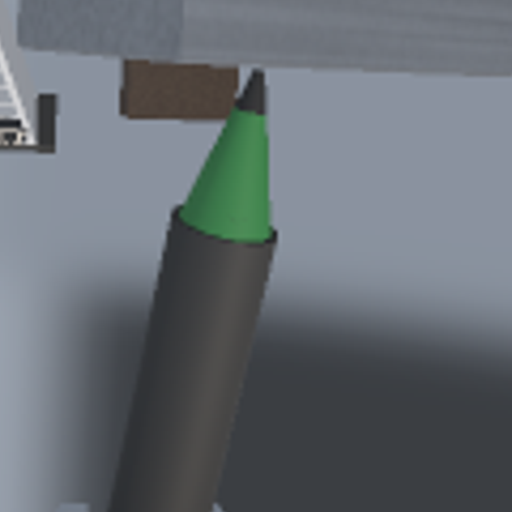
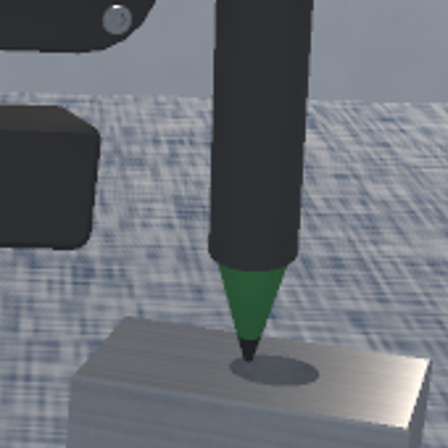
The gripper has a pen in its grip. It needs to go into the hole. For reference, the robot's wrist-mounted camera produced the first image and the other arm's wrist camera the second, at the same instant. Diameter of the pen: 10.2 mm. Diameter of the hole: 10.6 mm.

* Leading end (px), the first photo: (259, 70)
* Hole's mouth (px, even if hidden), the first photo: (282, 64)
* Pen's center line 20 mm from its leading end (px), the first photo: (213, 271)
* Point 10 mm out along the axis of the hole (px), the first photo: (275, 170)
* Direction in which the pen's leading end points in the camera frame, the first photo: [0.17, -0.96, -0.22]
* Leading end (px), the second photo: (248, 359)
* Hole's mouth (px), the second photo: (274, 370)
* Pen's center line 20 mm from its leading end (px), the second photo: (254, 213)
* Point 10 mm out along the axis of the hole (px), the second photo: (282, 292)
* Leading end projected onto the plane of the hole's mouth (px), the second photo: (247, 364)
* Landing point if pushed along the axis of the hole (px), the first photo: (259, 63)
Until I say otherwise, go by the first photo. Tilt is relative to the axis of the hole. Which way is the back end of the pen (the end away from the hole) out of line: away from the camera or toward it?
Away from the camera
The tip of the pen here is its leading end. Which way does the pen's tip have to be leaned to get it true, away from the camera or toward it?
Away
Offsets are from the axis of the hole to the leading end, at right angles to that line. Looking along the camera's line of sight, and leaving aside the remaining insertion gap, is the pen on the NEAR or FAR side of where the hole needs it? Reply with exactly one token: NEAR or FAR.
NEAR
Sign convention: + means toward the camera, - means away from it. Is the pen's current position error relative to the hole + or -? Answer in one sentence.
The error is +.
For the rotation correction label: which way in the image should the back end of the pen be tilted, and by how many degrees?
Right, 8.7°
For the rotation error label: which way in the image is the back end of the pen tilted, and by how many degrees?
Left, 8.7°
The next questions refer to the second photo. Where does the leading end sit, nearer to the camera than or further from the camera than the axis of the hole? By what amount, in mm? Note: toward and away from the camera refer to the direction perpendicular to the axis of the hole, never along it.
Further, 1 mm
